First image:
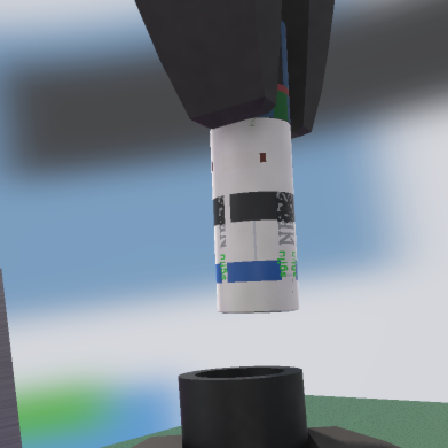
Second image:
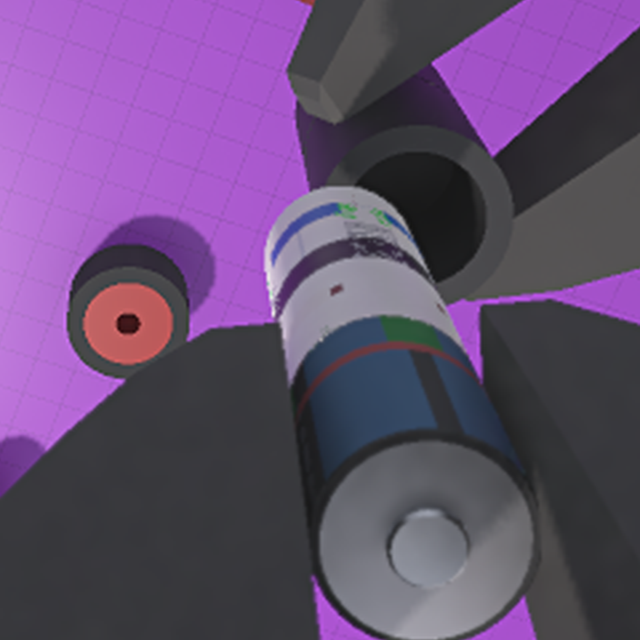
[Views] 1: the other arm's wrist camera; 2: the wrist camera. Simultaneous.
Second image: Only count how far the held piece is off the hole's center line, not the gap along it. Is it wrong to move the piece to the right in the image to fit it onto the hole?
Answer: No

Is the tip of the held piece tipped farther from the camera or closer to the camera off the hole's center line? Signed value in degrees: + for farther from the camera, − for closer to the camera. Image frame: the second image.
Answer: 2

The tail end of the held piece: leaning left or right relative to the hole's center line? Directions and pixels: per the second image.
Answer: right

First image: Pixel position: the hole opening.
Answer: [239, 372]

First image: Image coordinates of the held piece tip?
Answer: [258, 311]

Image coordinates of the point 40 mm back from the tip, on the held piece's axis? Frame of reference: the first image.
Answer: [250, 136]

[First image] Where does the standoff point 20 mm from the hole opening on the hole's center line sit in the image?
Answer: [232, 277]

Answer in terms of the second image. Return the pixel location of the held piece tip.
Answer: [338, 257]

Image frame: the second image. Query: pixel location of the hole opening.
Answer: [415, 219]

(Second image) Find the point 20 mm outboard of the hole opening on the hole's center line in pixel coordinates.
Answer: [440, 279]

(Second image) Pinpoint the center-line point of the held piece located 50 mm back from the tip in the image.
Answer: [398, 449]

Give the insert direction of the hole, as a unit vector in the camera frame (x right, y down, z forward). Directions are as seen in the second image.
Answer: [0.01, -0.19, 0.98]

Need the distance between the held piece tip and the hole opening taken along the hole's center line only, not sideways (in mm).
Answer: 12.3 mm

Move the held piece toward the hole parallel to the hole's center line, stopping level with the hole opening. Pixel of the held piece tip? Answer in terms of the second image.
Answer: [330, 221]

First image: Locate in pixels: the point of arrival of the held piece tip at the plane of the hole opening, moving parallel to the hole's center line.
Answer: [262, 366]

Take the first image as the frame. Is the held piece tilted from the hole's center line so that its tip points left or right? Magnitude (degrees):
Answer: left, 2°

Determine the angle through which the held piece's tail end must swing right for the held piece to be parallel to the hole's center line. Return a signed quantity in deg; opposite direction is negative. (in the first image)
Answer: -2
